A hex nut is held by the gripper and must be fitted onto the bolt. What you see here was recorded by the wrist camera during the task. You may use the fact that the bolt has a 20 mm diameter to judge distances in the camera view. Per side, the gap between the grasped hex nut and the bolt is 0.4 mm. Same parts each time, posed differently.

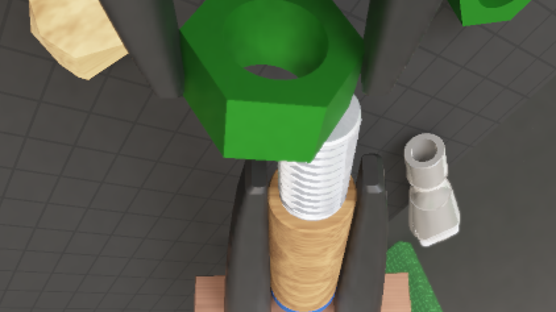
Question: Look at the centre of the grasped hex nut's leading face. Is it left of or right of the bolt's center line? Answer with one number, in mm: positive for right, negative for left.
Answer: -12.1
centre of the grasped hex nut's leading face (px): (266, 100)
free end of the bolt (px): (319, 110)
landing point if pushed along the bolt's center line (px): (267, 120)

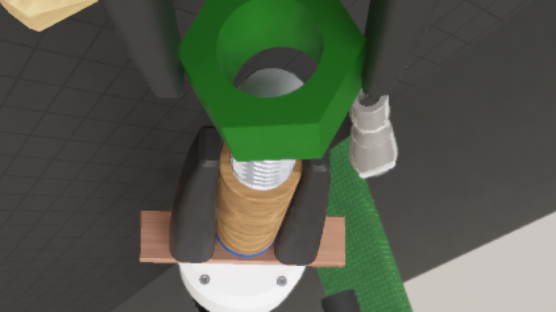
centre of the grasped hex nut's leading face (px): (278, 91)
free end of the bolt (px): (274, 102)
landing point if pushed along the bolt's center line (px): (271, 123)

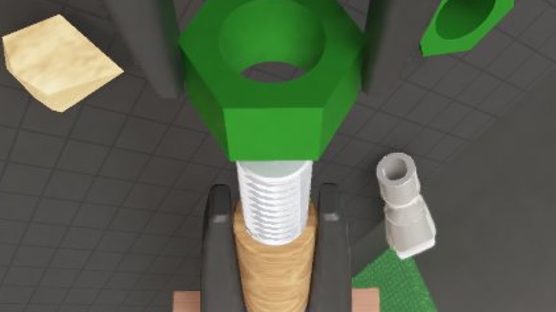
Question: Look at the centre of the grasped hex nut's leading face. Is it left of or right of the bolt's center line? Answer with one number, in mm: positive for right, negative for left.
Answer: 0.0
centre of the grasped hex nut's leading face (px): (273, 99)
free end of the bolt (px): (273, 146)
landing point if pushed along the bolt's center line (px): (273, 146)
